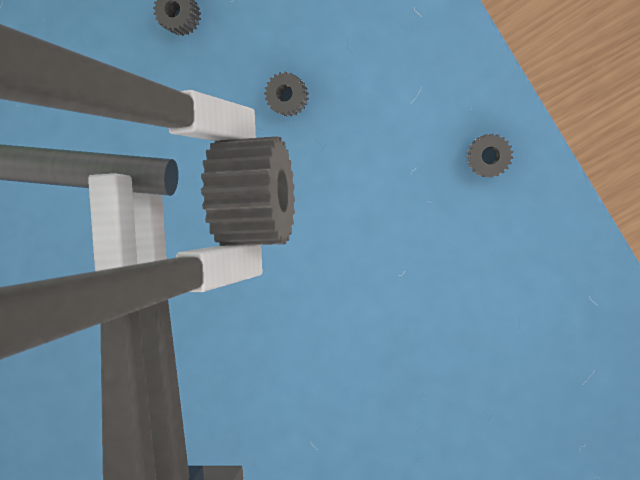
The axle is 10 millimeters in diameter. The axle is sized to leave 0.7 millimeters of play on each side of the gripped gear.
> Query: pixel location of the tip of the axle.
(171, 177)
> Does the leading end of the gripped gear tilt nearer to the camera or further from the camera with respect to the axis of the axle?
Further
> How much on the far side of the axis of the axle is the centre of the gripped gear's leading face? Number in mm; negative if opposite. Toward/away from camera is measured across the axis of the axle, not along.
-3.5
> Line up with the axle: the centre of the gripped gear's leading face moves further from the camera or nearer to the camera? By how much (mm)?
3.5 mm further
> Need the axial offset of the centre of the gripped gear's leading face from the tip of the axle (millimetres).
15.3
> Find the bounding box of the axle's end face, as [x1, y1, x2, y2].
[164, 159, 178, 195]
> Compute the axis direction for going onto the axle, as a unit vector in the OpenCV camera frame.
[-0.99, -0.10, 0.09]
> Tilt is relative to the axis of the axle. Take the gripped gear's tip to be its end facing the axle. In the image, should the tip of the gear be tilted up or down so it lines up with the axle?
up
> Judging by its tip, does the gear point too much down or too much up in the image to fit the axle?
down
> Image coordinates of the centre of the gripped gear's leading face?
(221, 193)
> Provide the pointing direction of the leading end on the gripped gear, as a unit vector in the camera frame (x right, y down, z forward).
[-0.99, 0.04, 0.17]
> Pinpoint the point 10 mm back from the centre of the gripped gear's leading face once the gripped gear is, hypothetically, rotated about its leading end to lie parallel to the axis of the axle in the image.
(259, 197)
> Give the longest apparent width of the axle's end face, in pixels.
37
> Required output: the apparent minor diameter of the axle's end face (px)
14
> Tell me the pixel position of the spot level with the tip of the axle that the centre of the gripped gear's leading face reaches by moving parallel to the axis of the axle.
(165, 188)
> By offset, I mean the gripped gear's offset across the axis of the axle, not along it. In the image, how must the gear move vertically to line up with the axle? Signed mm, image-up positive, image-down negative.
+3.1 mm
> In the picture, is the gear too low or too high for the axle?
It's too low in the picture.
